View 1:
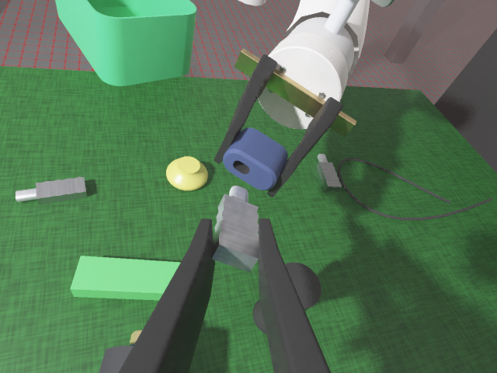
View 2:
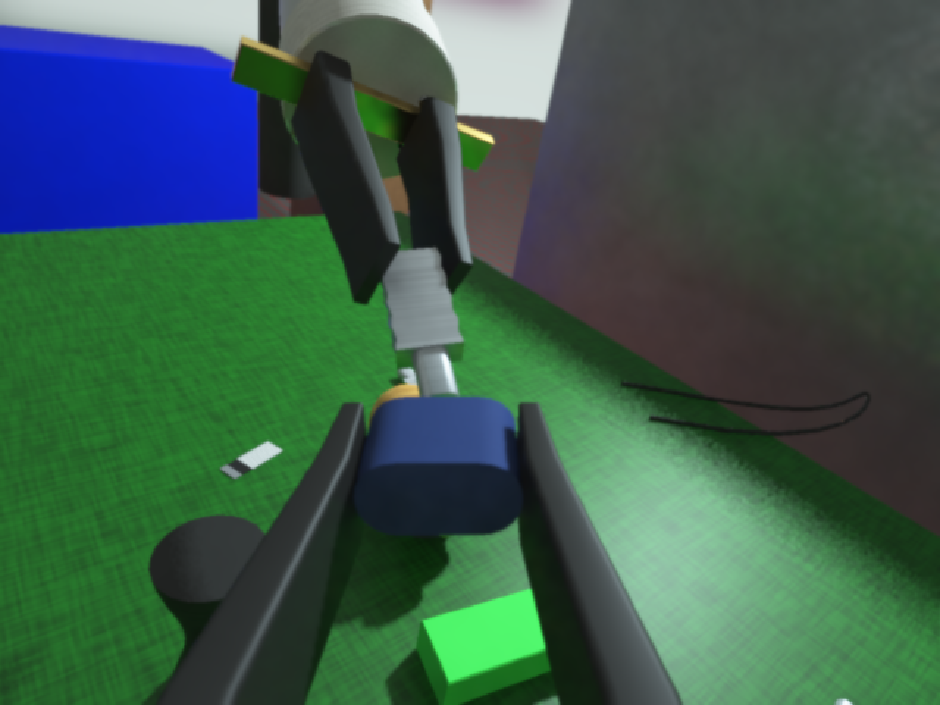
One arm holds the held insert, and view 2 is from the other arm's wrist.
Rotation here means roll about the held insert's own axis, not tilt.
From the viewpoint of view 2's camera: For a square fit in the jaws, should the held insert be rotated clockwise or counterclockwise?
clockwise
